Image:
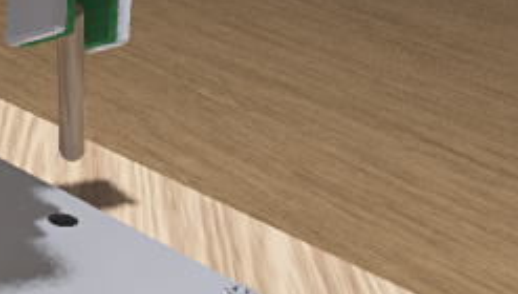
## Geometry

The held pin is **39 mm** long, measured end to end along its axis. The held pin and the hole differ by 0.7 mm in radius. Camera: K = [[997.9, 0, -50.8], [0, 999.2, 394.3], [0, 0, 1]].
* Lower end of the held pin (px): [72, 158]
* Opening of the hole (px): [62, 220]
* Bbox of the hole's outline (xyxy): [47, 213, 78, 227]
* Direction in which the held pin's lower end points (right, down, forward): [0.11, 0.62, 0.78]
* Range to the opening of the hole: 24.6 cm

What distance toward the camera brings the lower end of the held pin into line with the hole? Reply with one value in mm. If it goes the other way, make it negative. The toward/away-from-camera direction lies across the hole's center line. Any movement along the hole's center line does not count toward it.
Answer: 9

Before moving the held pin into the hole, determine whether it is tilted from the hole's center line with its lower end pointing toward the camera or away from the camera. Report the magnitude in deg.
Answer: Away, 17°

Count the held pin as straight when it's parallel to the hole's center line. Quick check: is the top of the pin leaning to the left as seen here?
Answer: Yes.
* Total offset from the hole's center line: 9 mm
